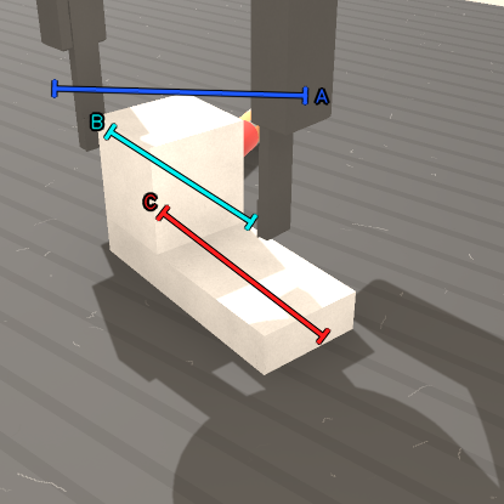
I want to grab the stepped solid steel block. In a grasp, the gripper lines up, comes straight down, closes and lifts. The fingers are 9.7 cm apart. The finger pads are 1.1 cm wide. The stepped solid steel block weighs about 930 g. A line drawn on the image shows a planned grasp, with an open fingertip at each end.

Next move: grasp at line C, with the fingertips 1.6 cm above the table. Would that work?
No
